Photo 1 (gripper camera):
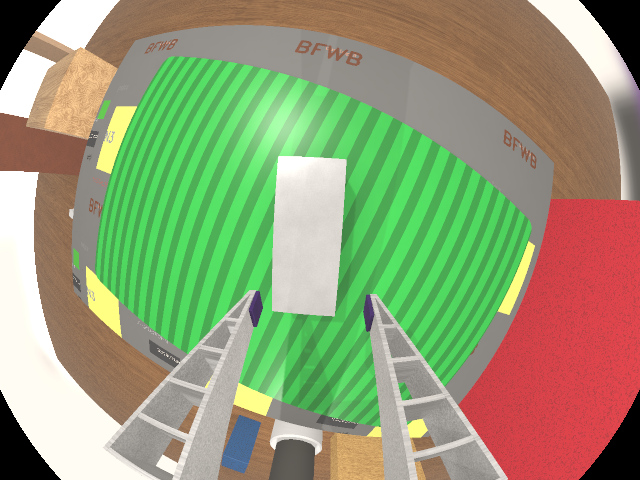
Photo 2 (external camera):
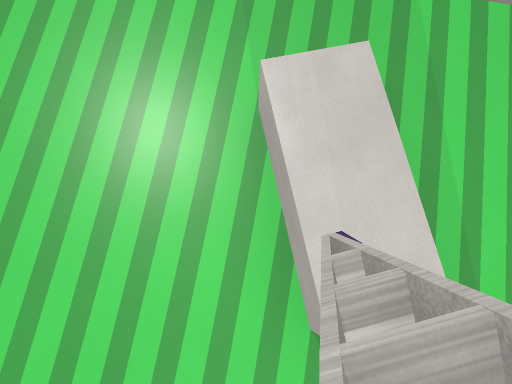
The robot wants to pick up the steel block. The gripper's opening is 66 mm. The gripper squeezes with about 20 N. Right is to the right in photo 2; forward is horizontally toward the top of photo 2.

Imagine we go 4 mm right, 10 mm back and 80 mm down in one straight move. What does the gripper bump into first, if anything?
The steel block
